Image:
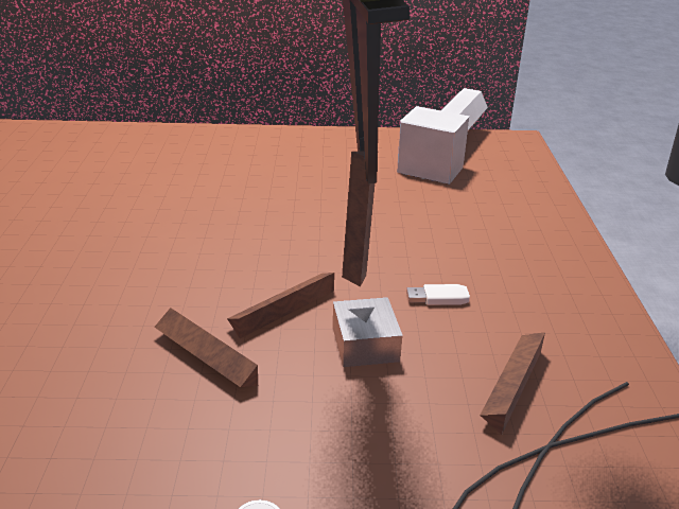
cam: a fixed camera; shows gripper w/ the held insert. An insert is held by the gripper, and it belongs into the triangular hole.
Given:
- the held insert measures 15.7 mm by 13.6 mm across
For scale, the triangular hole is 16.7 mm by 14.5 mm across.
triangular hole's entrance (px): [362, 312]
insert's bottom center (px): [356, 279]
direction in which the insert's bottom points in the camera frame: [-0.07, 0.90, 0.44]
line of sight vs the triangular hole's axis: 53°
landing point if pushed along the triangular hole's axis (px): [354, 309]
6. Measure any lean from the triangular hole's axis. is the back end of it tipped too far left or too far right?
right
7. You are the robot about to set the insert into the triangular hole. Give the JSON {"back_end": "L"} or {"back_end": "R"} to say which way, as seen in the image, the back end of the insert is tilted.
{"back_end": "R"}
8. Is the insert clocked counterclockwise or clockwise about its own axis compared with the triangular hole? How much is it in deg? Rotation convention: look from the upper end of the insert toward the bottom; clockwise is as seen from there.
counterclockwise, 5°
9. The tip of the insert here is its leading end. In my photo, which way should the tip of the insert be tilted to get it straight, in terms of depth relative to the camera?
Away from the camera
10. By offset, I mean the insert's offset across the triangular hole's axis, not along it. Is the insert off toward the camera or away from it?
away
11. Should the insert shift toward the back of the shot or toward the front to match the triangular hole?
Toward the front
